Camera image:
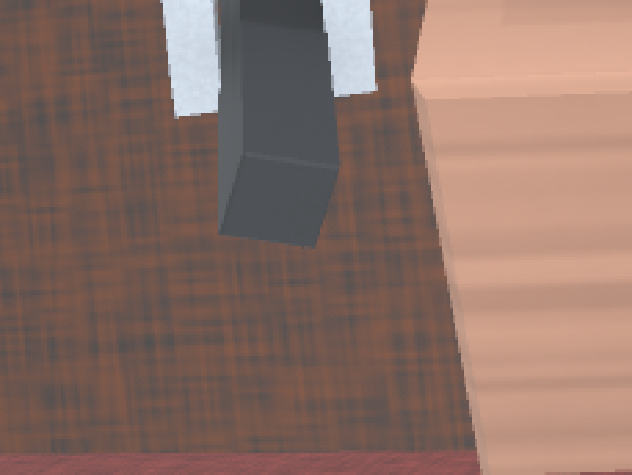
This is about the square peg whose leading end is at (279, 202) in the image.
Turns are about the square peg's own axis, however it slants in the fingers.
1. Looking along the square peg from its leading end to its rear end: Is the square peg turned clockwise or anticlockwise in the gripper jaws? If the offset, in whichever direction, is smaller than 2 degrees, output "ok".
Clockwise

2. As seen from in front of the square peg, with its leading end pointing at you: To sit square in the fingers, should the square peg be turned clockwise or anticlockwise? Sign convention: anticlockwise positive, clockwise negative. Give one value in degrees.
19
